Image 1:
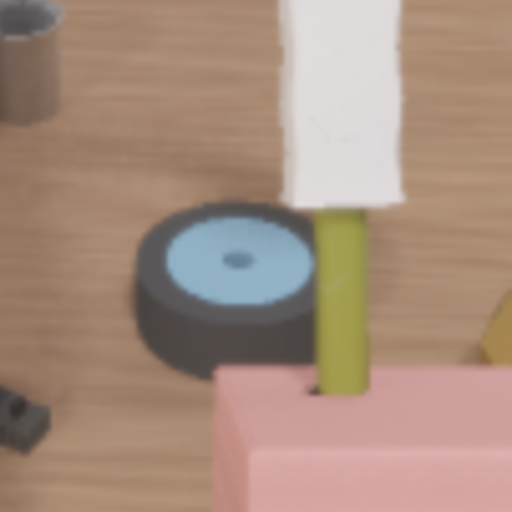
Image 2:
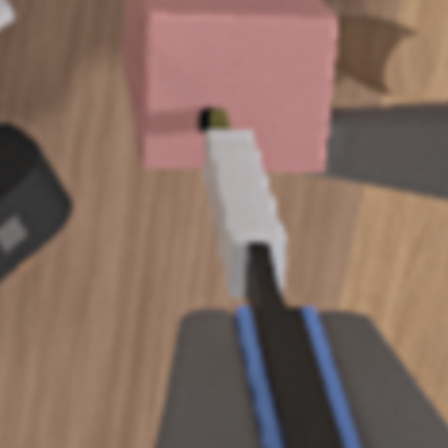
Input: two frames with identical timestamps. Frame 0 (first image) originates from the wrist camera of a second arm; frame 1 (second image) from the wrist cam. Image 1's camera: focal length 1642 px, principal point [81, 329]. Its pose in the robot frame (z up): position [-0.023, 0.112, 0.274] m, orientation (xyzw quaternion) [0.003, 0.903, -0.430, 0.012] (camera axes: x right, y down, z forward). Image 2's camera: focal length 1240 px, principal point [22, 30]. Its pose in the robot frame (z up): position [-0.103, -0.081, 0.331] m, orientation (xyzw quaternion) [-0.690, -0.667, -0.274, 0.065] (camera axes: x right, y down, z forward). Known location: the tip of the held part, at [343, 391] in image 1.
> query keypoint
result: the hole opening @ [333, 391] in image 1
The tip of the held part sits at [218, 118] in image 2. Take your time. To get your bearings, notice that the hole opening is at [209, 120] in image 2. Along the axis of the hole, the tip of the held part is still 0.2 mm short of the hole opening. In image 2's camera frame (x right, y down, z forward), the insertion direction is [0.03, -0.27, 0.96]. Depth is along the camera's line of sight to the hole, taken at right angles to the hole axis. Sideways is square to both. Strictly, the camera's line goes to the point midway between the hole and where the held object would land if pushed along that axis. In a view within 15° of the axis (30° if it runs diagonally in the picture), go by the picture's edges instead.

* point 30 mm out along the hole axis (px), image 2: [239, 205]
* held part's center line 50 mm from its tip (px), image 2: [263, 295]
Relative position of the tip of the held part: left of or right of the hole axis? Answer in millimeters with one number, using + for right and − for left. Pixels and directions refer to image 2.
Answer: 1.3
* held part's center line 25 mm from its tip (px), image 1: [338, 33]
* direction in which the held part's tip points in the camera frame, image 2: [0.05, -0.31, 0.95]
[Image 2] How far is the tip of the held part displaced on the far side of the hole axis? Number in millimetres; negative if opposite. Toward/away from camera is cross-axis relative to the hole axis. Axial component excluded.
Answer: 0.0
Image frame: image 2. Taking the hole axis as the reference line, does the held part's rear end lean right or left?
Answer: left
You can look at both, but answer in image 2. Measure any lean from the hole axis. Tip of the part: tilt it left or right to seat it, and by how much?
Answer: Left by 2°
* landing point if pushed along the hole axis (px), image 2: [218, 117]
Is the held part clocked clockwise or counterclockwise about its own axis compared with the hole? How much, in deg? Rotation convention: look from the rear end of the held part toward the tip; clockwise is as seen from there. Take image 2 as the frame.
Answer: Can't tell exactly from this view: probably between 18° clockwise and 18° counterclockwise. A closer look or another angle would help.
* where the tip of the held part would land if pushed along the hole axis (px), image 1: [343, 394]
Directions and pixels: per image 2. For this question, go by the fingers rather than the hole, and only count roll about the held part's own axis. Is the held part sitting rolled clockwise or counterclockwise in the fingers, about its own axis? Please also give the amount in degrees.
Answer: Hard to tell from this view: somewhere between 12° clockwise and 23° counterclockwise. I'd look again from closer, or from another side.
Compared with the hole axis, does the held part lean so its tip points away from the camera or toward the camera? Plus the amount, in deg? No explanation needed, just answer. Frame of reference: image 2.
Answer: toward, 1°
